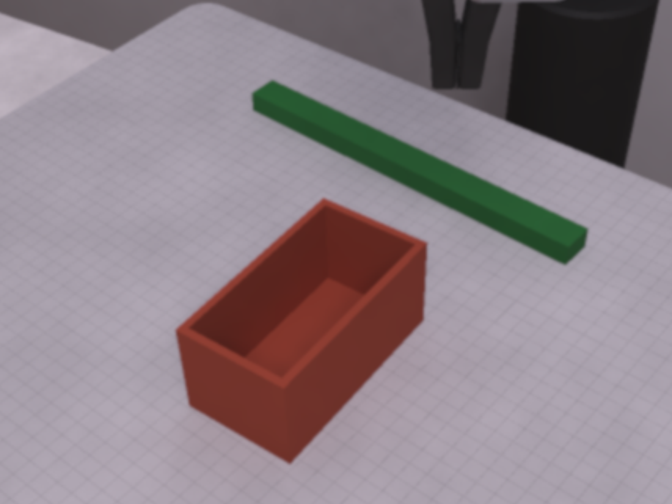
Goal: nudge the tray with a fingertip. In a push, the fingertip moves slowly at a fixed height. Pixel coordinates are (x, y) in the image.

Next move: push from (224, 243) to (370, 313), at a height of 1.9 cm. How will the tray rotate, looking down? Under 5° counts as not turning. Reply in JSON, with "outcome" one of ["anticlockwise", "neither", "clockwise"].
{"outcome": "clockwise"}
